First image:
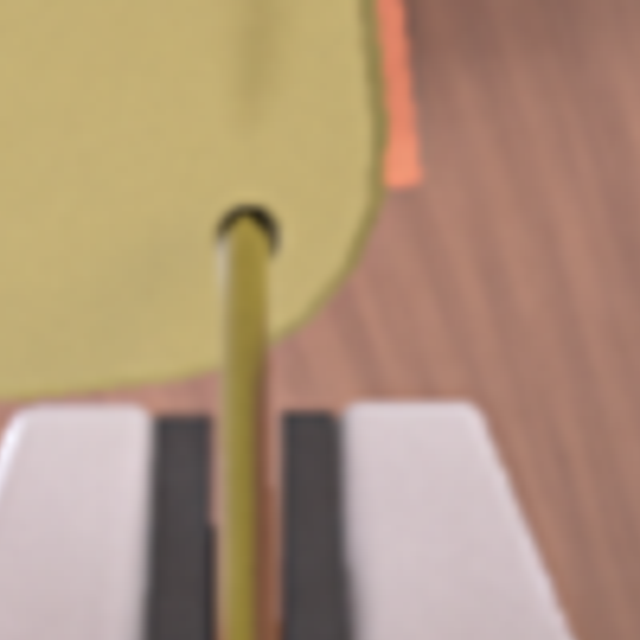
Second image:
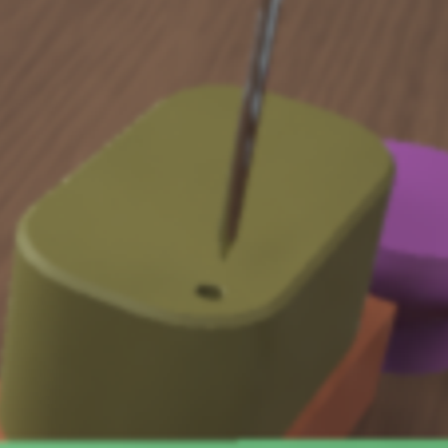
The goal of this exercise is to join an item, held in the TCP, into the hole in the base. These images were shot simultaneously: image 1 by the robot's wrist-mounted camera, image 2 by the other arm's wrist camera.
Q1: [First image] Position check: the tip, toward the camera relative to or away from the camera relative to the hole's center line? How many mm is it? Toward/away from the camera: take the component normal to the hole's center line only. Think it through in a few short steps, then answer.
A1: The first image: tip at [244, 218], hole at [249, 236]
The second image: tip at [222, 260], hole at [210, 291]
Let g be the gap along the axis, d the offset away from the first image's camera, and s the offset to the right in the first image
s ≈ -0.2 mm
In the first image it looks -0.8 mm out along the axis: 0.4 g + 0.92 d = -0.8
In the second image it looks 3.3 mm out along the axis: 0.85 g - 0.47 d - 0.23 s = 3.3
Solving: g = 2.7 mm, d = -2.0 mm
Answer: toward, 2.0 mm
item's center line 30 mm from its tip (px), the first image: [246, 555]
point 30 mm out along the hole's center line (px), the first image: [252, 566]
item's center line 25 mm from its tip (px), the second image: [265, 35]
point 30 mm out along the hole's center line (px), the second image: [260, 19]
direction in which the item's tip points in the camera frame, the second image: [-0.11, 0.84, 0.53]
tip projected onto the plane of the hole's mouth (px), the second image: [218, 283]
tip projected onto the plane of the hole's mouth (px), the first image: [243, 194]
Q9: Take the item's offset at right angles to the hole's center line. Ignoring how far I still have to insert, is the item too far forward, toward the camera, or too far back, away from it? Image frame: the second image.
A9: It's too far back.
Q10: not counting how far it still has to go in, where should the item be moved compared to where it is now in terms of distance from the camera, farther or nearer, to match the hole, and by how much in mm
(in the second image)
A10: nearer, 1.9 mm
